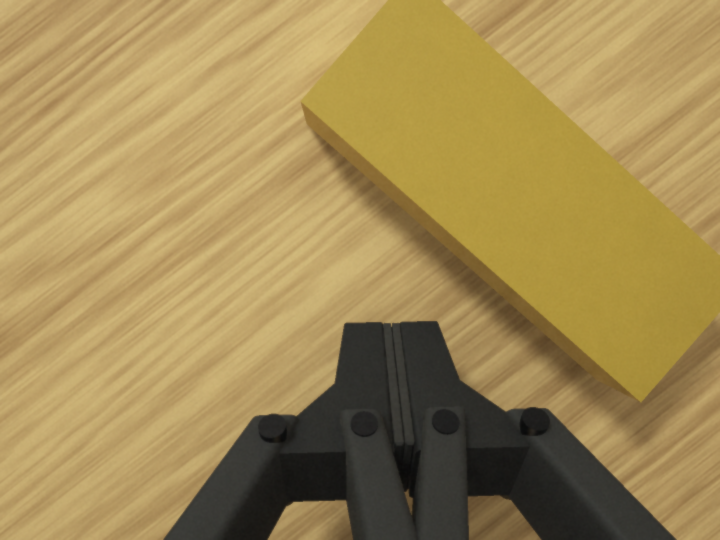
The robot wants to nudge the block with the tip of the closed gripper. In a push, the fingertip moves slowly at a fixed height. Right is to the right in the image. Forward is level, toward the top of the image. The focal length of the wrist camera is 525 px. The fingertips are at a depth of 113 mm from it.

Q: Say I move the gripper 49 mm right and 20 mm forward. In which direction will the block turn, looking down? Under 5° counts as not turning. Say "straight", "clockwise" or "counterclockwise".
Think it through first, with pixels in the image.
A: The push goes from [389, 349] to [615, 255].
In the image, it goes mostly right.
The center of mass is at [513, 197].
The push's line passes below the center of mass.
Pushing right, below the center of mass, turns it counterclockwise.
Answer: counterclockwise

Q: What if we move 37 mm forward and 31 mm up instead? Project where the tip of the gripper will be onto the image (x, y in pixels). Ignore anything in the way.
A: [407, 151]
